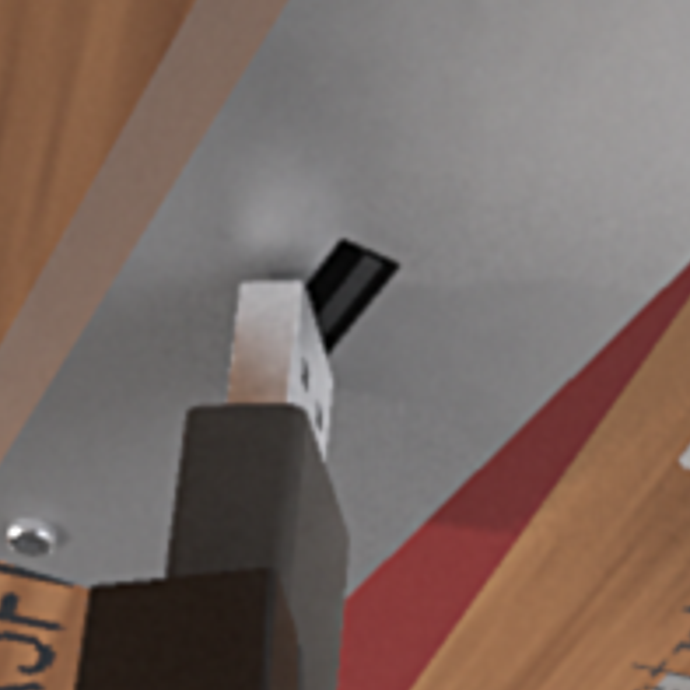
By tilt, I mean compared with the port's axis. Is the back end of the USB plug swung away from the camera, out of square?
Yes
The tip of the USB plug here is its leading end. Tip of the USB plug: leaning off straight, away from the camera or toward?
Toward
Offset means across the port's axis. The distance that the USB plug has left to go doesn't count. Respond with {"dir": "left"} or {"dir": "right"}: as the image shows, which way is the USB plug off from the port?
{"dir": "left"}
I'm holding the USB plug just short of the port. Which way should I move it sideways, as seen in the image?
Right.
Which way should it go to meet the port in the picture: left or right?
Right
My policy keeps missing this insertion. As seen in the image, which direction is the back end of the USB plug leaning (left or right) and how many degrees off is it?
Left, 3 degrees
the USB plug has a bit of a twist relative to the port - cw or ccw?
ccw
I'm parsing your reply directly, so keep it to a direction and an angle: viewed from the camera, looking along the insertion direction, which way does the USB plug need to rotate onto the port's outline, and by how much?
clockwise 38°
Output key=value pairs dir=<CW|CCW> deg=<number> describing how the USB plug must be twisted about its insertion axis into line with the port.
dir=CW deg=38
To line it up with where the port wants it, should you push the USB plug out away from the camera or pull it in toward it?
Pull in
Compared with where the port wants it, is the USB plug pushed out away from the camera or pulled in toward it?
Pushed out
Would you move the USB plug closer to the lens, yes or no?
Yes
